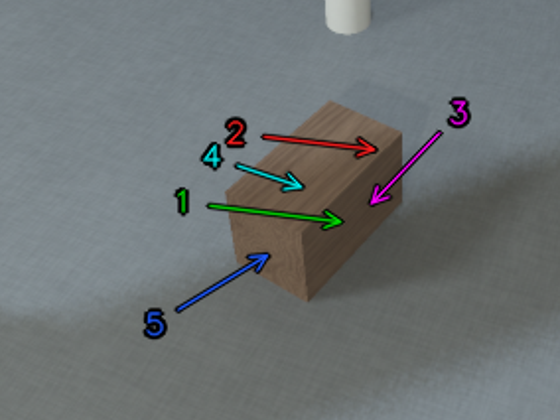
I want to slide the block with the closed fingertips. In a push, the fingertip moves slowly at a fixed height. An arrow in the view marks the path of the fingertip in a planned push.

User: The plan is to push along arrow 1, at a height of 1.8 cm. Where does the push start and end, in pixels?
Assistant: From [209, 205] to [340, 221]

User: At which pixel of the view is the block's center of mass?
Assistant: [319, 197]

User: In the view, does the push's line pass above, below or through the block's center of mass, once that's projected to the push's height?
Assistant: Below it

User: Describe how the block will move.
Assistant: It slides, and turns counterclockwise by about 55° (seen from above).
